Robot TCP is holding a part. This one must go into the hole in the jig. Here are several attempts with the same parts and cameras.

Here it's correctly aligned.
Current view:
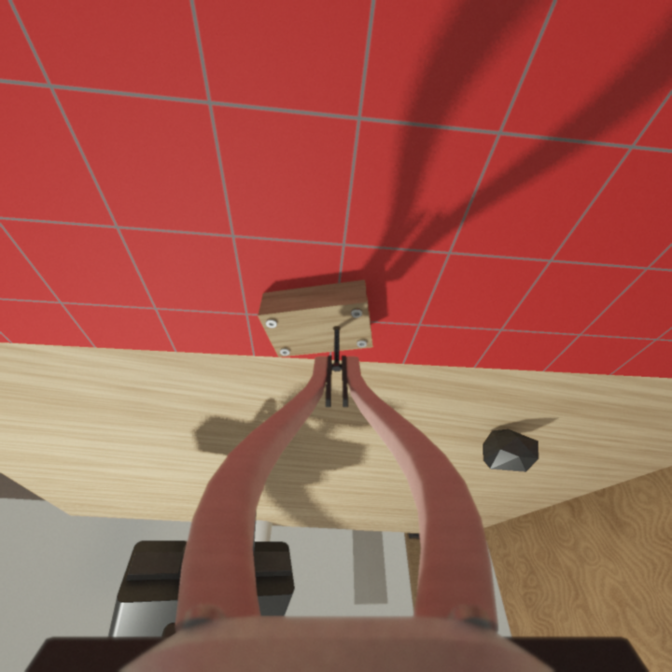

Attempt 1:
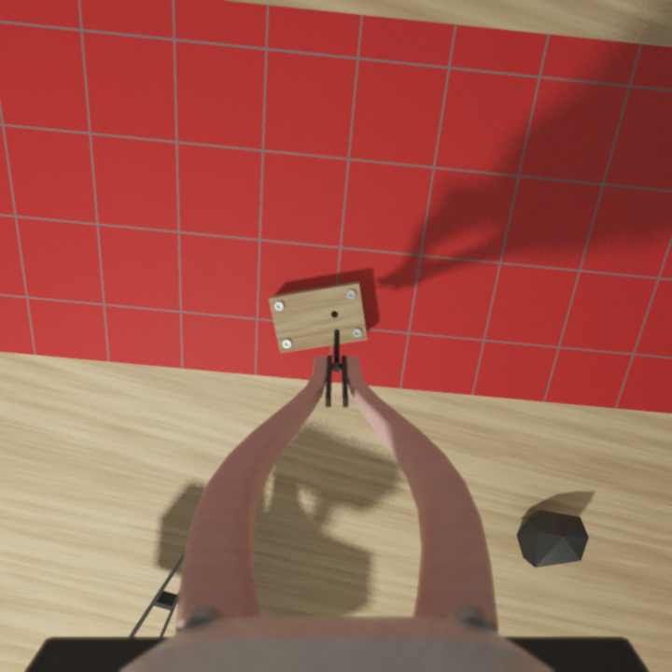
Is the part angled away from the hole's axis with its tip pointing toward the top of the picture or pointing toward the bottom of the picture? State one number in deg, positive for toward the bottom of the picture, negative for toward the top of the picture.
-35
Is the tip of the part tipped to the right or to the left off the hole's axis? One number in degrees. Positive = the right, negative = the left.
-1

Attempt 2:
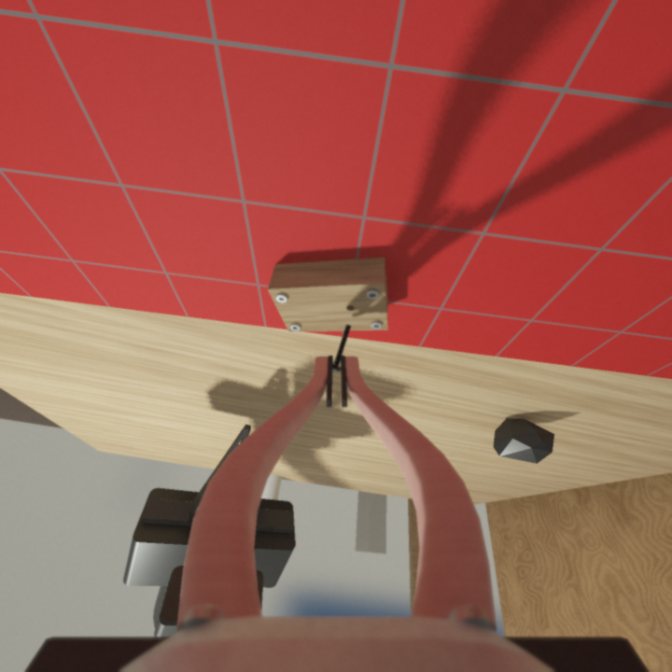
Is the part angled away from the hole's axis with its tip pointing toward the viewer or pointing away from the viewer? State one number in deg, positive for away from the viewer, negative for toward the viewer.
-14
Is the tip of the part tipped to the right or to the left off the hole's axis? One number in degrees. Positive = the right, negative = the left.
11

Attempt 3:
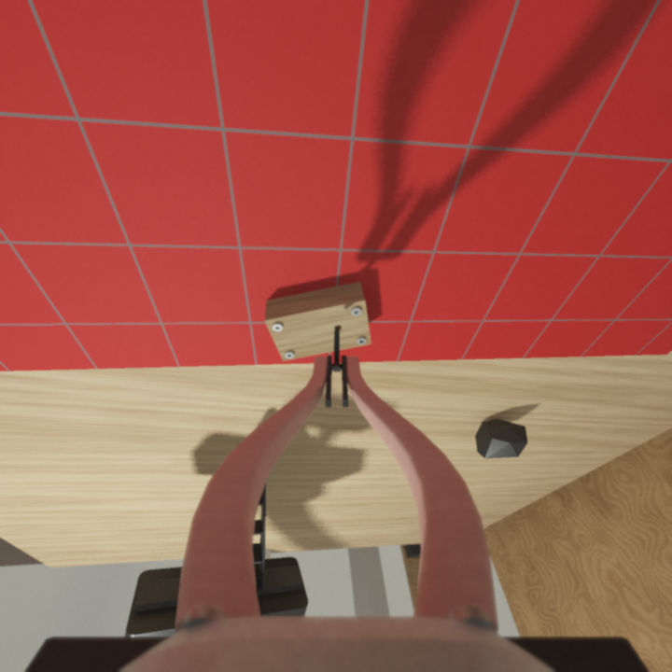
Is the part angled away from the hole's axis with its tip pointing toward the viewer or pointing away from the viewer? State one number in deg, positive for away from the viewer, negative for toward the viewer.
-3
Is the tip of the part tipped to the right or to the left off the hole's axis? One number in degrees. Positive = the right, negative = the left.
6

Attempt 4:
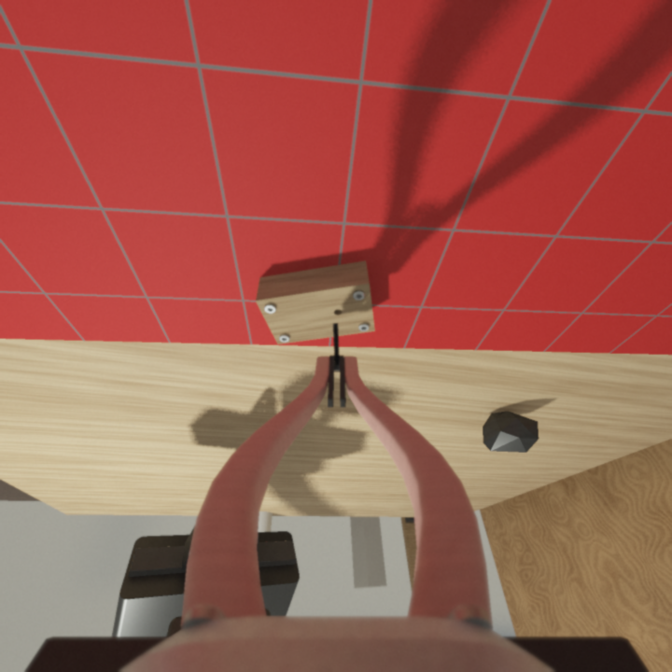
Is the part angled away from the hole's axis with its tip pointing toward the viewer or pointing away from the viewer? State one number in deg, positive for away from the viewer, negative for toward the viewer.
-20

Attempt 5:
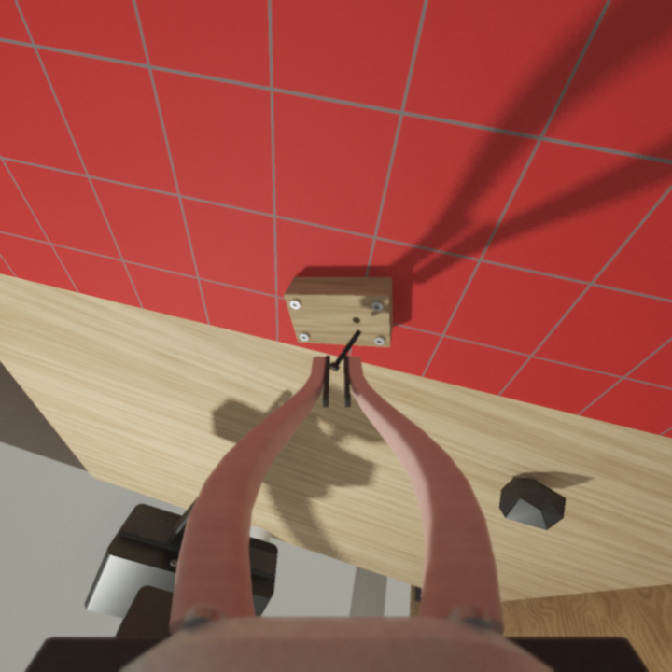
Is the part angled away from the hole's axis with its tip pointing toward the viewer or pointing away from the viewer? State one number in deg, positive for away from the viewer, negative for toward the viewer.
-18
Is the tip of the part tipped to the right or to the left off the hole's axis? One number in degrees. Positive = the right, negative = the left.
18

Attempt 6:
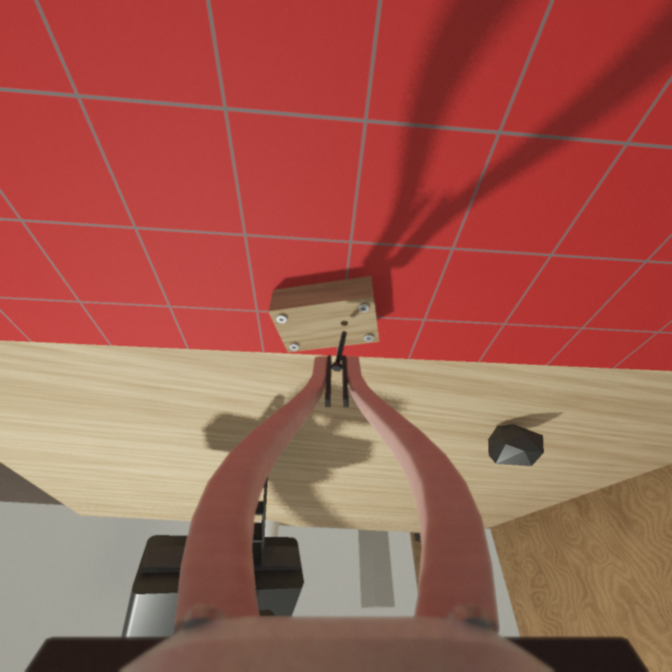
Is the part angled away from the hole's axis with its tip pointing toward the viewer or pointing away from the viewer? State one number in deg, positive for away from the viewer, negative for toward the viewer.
3
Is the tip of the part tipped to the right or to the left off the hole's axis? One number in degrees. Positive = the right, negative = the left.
10

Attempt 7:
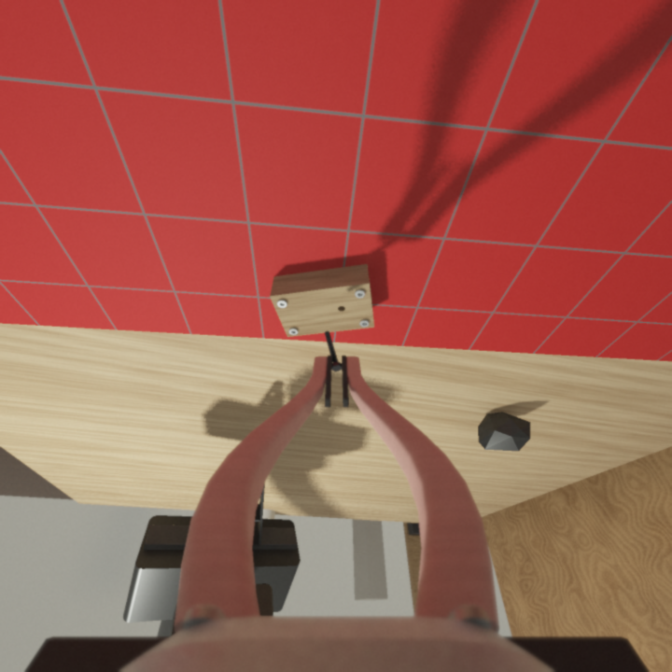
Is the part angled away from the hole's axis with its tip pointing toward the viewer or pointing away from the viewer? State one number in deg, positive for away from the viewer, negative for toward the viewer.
3
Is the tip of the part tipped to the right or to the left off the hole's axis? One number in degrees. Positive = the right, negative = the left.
-13
